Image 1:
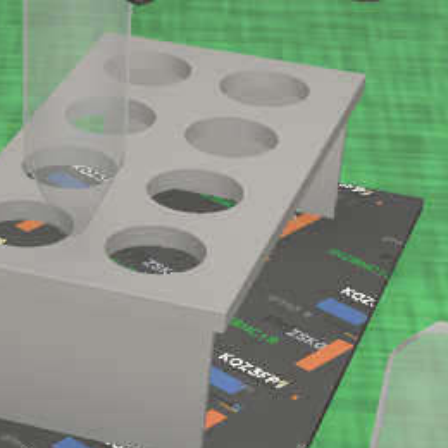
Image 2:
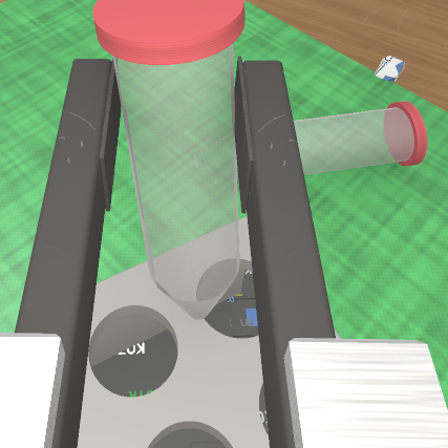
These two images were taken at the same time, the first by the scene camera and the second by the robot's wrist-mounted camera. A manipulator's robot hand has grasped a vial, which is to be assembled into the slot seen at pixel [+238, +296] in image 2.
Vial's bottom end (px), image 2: [198, 309]

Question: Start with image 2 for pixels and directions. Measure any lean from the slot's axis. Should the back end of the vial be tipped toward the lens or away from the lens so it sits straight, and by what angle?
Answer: Toward the lens, 6.8°

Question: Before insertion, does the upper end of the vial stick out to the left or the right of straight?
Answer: left

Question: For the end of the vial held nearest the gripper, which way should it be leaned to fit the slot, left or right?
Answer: right

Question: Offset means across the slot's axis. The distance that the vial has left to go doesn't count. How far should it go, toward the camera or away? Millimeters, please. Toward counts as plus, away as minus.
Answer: -8.1 mm

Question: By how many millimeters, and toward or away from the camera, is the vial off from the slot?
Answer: 8.1 mm toward the camera.
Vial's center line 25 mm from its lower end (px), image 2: [193, 262]
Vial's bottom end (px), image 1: [72, 228]
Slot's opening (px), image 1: [24, 223]
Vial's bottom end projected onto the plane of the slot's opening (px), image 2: [198, 312]
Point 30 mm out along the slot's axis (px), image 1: [28, 127]
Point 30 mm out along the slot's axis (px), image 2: [245, 249]
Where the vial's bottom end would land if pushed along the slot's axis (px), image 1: [72, 234]
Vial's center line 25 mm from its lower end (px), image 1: [74, 155]
